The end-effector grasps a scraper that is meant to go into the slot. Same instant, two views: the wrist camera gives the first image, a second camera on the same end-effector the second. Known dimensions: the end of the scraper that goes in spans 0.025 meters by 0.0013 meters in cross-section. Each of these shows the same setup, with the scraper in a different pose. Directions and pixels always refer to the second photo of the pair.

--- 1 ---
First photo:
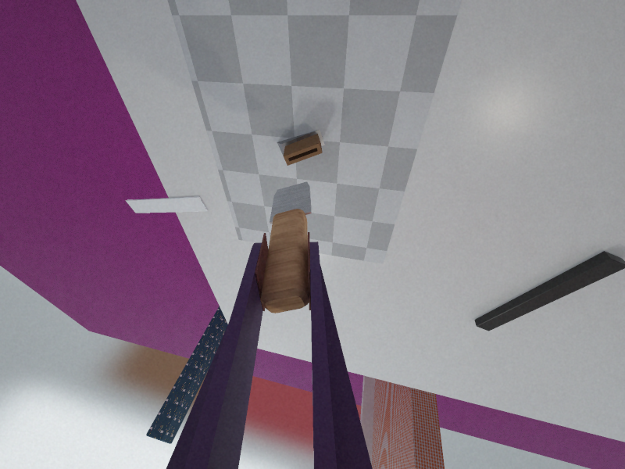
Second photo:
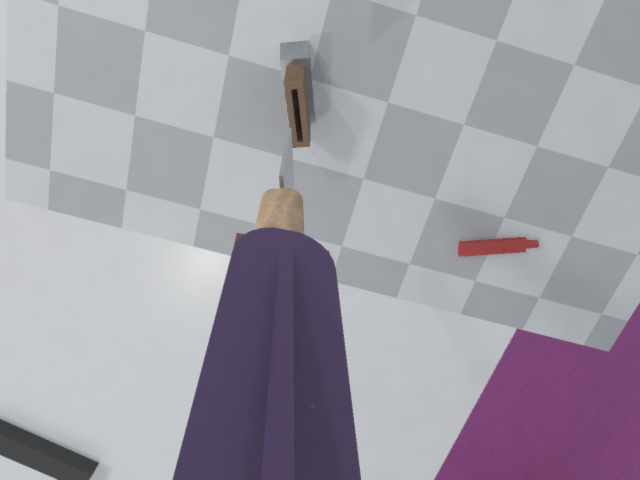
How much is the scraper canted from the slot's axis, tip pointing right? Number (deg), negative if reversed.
2
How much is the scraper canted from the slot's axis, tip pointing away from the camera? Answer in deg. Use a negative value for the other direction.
0
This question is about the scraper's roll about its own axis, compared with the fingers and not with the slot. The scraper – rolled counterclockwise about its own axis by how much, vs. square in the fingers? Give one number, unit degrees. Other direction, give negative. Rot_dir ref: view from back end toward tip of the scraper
16
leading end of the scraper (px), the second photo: (291, 154)
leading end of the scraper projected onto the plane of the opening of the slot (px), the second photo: (296, 101)
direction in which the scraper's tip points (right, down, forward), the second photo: [0.02, -0.61, 0.79]

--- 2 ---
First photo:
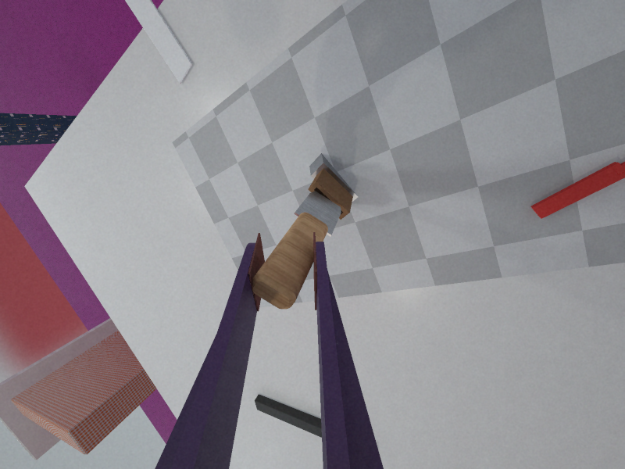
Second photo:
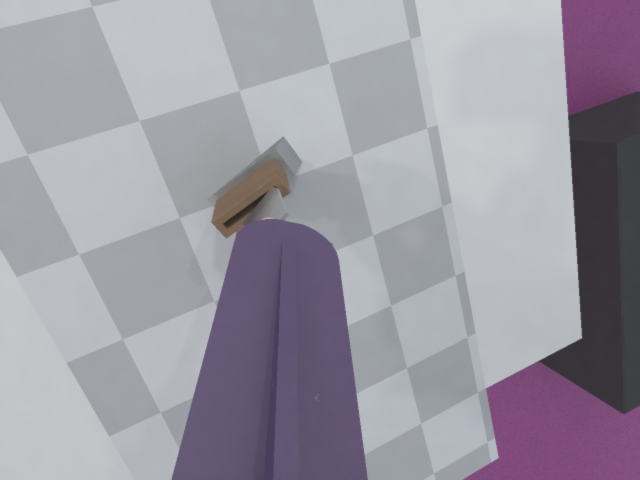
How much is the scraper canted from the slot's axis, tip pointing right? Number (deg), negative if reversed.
-3
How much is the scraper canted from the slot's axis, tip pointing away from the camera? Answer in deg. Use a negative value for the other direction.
3
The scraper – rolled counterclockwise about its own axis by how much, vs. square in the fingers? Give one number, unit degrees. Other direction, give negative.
-28
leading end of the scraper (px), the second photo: (256, 207)
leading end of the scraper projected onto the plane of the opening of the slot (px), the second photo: (256, 206)
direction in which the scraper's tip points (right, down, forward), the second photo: [-0.19, -0.37, 0.91]

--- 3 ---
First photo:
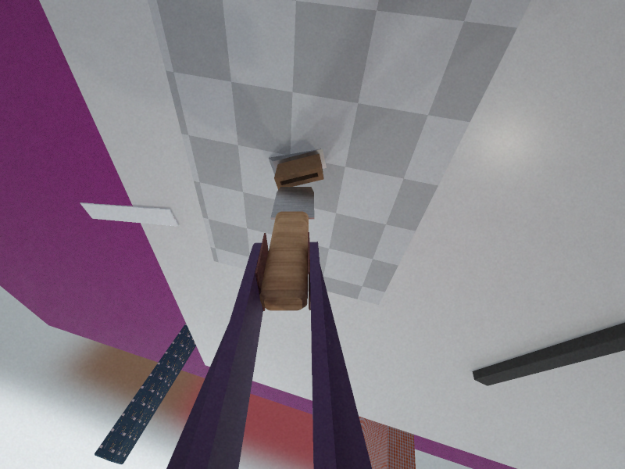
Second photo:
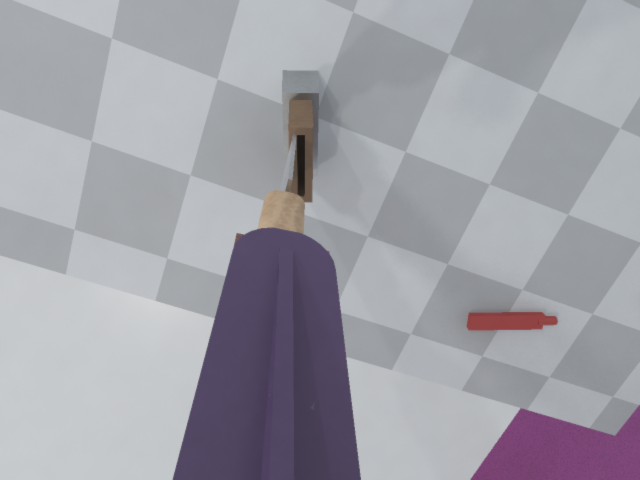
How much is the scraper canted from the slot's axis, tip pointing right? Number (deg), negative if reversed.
2
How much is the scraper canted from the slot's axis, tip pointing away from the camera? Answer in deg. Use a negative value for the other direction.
1
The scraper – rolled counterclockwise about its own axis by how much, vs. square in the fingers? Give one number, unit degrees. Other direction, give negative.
0
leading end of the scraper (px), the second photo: (287, 159)
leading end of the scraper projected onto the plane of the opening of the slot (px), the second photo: (287, 158)
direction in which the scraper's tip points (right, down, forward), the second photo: [-0.01, -0.59, 0.81]

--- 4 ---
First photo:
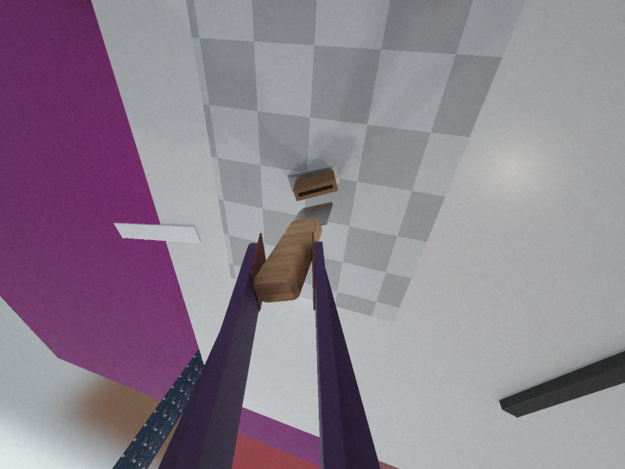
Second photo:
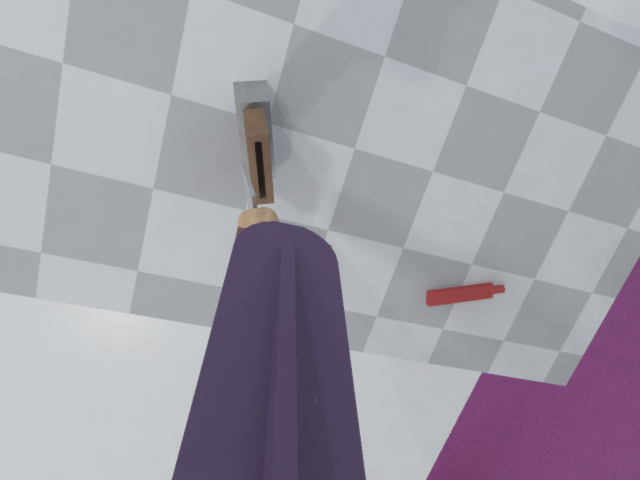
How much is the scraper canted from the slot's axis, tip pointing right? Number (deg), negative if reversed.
-4
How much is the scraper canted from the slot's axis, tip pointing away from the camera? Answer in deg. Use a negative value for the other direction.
9
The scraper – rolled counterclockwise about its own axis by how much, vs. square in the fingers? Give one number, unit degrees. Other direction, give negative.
16
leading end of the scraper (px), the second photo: (246, 189)
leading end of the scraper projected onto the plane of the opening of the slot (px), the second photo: (244, 172)
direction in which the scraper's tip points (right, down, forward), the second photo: [-0.25, -0.46, 0.86]
